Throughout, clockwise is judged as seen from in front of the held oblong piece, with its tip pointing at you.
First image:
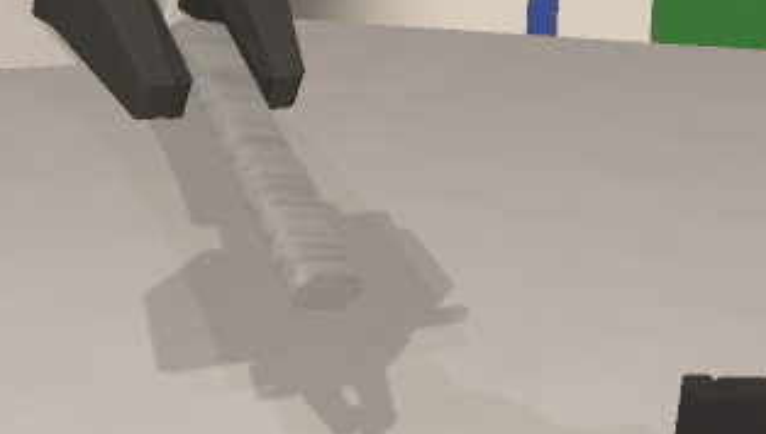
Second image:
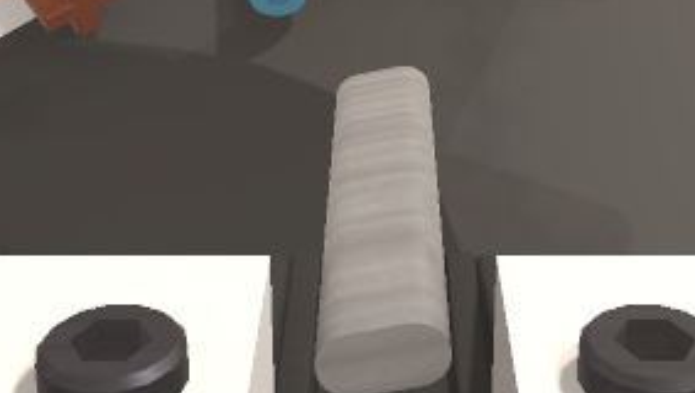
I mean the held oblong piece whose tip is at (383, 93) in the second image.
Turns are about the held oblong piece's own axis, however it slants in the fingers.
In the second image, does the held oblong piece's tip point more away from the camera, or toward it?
Away
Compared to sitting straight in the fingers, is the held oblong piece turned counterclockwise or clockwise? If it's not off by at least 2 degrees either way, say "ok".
Clockwise
